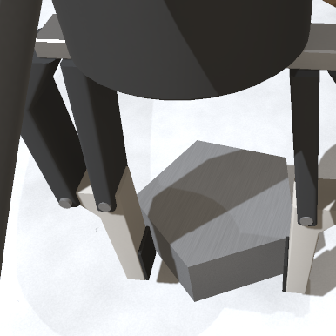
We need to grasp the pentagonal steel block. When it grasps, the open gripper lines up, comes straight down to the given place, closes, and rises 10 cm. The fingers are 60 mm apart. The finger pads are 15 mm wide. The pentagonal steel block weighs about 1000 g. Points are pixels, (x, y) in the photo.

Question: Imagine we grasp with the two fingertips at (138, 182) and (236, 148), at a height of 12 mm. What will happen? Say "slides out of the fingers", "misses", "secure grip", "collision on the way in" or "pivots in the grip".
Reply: slides out of the fingers
